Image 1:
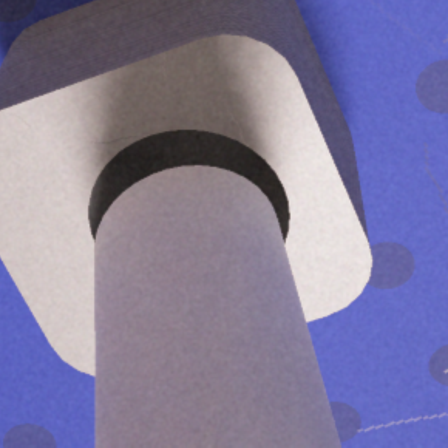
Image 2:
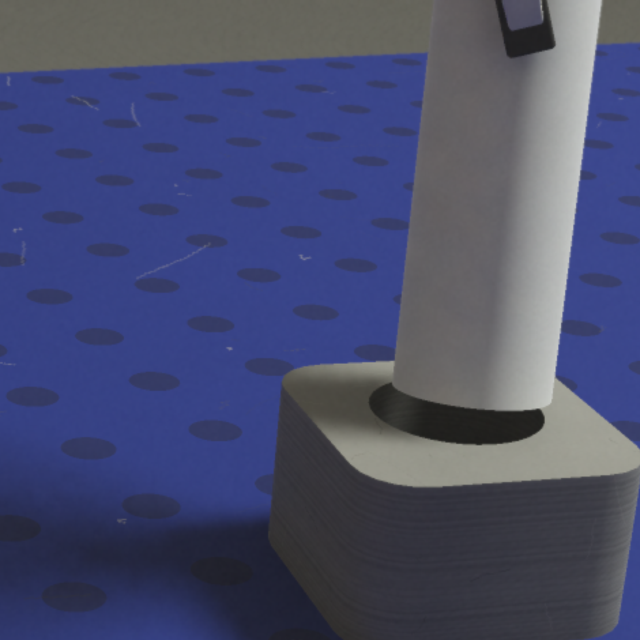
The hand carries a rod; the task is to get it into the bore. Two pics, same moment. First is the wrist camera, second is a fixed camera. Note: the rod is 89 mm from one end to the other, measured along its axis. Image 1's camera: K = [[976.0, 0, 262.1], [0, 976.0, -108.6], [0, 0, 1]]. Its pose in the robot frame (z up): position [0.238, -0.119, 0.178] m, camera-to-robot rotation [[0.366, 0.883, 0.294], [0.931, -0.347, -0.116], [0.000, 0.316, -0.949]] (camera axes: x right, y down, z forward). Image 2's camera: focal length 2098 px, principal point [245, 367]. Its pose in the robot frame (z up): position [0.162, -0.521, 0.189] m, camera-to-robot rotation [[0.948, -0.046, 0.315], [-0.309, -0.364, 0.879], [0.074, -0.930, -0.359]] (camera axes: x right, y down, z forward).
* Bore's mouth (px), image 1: [189, 217]
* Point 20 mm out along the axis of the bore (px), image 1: [180, 299]
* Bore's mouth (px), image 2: [456, 409]
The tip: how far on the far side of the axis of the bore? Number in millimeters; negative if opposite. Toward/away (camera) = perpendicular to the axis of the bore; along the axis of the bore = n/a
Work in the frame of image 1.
2
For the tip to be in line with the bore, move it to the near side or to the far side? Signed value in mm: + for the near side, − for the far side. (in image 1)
2
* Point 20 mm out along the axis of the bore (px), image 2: [467, 315]
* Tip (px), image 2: [471, 391]
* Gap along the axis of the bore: 4 mm
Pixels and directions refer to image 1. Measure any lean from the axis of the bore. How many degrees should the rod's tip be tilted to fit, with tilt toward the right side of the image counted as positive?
9°
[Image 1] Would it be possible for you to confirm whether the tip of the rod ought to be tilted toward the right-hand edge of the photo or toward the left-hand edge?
It ought to be tilted toward the right-hand edge.
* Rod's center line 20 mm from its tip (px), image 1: [200, 332]
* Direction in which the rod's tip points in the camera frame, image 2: [-0.09, 0.98, 0.20]
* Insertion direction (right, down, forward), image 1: [0.00, -0.32, 0.95]
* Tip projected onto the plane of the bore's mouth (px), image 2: [469, 410]
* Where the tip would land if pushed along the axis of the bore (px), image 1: [189, 229]
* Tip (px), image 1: [188, 245]
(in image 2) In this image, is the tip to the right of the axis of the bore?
Yes
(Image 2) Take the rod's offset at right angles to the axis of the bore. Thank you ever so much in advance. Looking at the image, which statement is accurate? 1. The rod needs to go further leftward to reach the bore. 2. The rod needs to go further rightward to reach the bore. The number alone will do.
1
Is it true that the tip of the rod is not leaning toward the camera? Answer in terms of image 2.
No
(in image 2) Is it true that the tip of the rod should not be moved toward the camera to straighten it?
Yes
